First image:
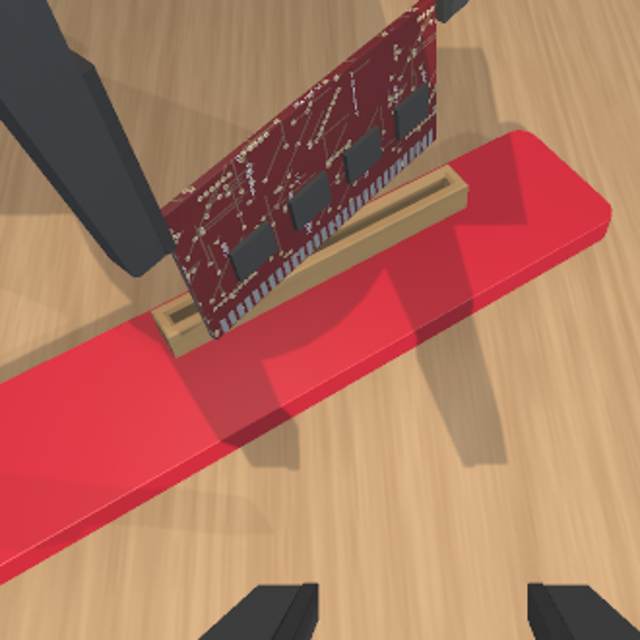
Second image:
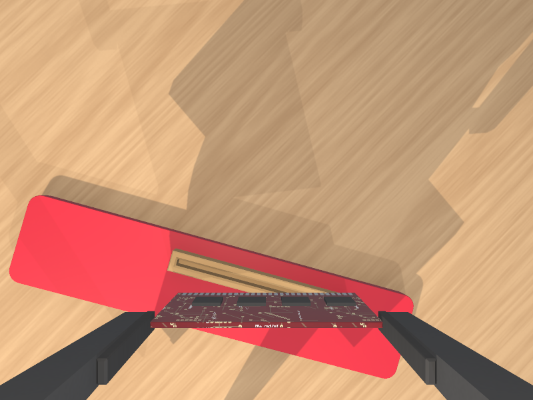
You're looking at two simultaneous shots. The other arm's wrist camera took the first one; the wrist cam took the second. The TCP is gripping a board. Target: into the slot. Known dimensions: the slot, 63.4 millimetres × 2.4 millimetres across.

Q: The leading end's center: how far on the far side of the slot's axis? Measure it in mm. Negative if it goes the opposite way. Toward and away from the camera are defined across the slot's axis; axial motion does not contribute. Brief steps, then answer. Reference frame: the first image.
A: The first image: leading end at [332, 230], slot at [318, 243]
The second image: leading end at [266, 294], slot at [261, 285]
Let g be the gap along the axis, d the offset away from the first image's camera, and s the offset to the right in the first image
s ≈ 3.0 mm
In the first image it looks 2.1 mm out along the axis: 0.65 g + 0.76 d - 0.01 s = 2.1
In the second image it looks 3.6 mm out along the axis: 0.22 g - 0.6 d + 0.77 s = 3.6
Solving: g = 4.1 mm, d = -0.7 mm
Answer: -0.7
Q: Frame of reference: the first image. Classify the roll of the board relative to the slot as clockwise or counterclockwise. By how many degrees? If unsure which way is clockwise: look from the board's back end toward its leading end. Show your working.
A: Across its leading end, its midline runs from [218, 335] to [430, 140]
Matched to the slot, that would run from [191, 307] to [458, 162]
So it's rolled about 16° counterclockwise
Answer: 16° counterclockwise
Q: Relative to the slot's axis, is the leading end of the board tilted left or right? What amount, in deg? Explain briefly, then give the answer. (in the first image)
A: Leading end at [332, 230]
30 mm back along its center line: [310, 113]
If it were straight, that would be at [317, 107]
The difference has a component of 7.8 px left
At about 6.21 px/mm, that's 7.8 / 6.21 = 1.3 mm
Its back end leans asin(1.3 / 30) = 2° that way, so its leading end points right
Answer: 2° right
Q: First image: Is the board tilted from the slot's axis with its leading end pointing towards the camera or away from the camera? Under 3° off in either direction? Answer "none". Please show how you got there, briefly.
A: If it were straight, the board would be seen about 41° from end-on
It's seen about 39° from end-on
Its back end leans 41 - 39 = 2° towards the camera, so its leading end points away from the camera
Answer: none
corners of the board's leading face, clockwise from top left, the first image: [215, 332], [427, 138], [433, 142], [221, 337]
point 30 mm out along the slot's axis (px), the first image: [301, 125]
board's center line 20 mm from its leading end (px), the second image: [266, 310]
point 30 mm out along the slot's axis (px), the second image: [265, 308]
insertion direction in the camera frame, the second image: [-0.06, 0.00, 1.00]
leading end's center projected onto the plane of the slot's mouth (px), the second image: [265, 292]
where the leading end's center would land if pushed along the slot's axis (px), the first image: [333, 244]
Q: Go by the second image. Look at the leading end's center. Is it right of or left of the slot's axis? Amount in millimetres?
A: 1.8 mm right
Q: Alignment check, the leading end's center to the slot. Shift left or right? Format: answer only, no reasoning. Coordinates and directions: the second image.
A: left
